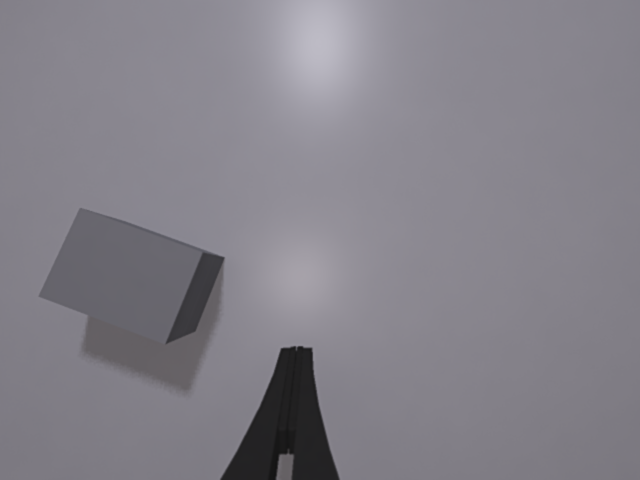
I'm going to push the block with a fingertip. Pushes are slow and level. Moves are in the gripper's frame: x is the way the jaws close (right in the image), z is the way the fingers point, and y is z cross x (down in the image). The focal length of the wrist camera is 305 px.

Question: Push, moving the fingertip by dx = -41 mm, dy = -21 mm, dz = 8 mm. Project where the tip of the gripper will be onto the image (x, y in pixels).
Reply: (185, 293)

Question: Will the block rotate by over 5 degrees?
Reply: No.
